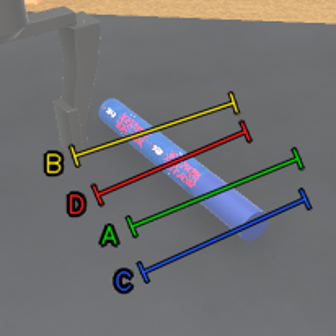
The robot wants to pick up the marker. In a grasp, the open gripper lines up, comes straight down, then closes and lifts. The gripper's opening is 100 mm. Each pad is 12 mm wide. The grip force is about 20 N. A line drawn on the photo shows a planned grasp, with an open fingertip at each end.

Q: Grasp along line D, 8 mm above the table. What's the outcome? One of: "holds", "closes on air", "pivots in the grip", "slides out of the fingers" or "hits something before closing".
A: holds
